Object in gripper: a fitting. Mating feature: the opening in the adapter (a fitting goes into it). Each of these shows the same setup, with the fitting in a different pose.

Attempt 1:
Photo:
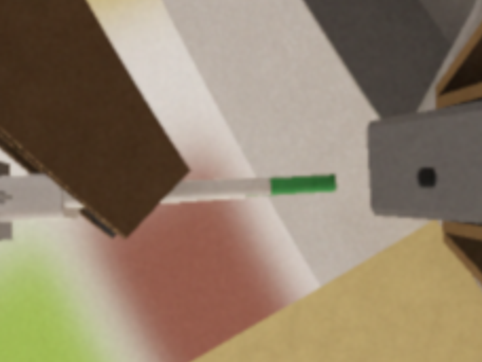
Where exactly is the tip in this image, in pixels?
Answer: (335, 183)
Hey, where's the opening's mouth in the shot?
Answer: (426, 177)

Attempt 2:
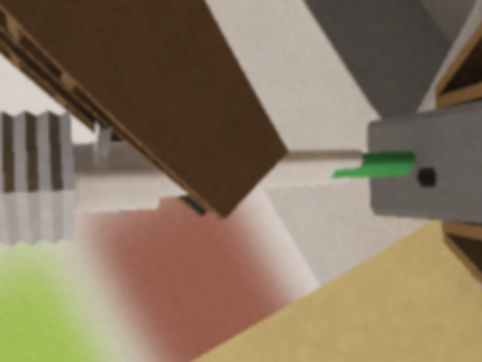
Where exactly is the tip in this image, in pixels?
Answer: (408, 162)
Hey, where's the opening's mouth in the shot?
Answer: (426, 177)

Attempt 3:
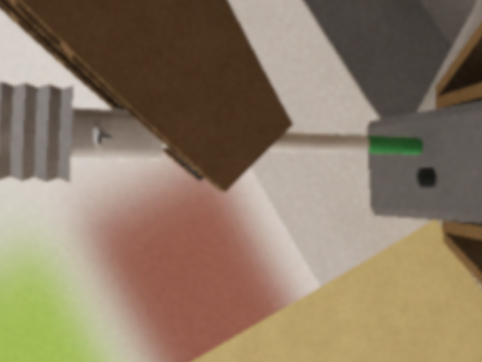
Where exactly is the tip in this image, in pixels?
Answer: (415, 145)
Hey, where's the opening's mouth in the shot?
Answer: (426, 177)

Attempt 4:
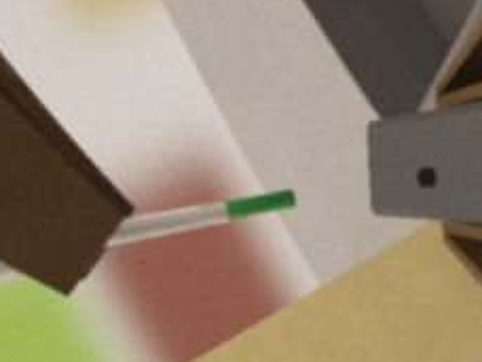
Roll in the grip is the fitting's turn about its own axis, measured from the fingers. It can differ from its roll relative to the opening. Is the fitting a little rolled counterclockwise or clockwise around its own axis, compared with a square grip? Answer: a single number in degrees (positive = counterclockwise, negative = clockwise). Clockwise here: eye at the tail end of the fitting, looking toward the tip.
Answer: 0.0
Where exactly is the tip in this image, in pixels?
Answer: (293, 197)
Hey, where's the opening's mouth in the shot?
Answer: (426, 177)

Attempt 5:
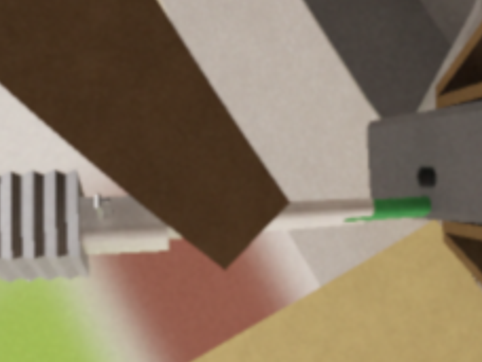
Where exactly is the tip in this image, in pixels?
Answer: (425, 206)
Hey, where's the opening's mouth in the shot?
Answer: (426, 177)

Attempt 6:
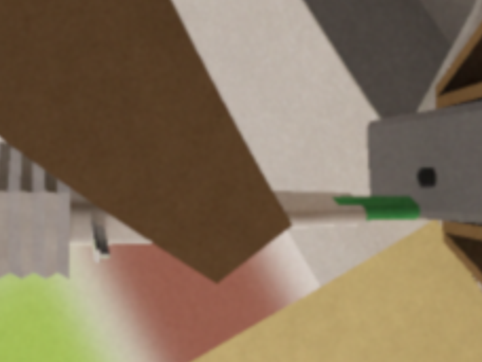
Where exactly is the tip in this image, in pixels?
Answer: (412, 207)
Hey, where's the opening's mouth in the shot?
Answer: (426, 177)

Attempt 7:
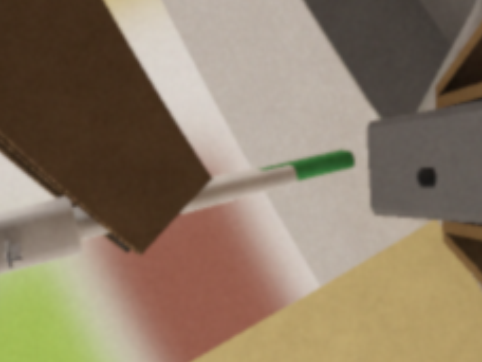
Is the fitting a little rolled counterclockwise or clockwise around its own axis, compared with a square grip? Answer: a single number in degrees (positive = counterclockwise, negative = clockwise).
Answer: -10.5
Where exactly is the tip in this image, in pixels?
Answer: (347, 158)
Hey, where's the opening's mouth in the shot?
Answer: (426, 177)
